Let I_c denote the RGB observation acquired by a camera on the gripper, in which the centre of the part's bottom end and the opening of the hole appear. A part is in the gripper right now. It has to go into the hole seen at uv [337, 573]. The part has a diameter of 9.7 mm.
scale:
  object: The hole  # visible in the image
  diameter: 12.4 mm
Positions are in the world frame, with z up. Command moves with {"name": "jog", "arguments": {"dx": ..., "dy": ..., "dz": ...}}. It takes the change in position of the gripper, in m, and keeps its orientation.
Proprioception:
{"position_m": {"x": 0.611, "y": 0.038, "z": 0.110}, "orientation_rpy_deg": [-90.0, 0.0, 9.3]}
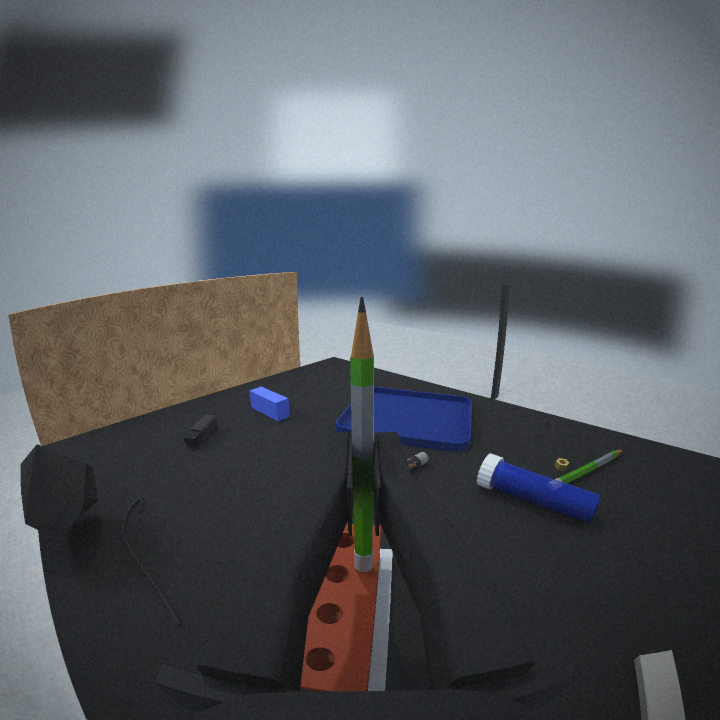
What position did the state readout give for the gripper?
{"x": 0.611, "y": 0.038, "z": 0.110}
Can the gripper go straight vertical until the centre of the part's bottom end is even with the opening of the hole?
{"name": "jog", "arguments": {"dx": 0.000, "dy": 0.000, "dz": -0.001}}
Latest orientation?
[-90.0, 0.0, 9.3]
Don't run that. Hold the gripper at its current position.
{"name": "jog", "arguments": {"dx": 0.000, "dy": 0.000, "dz": 0.000}}
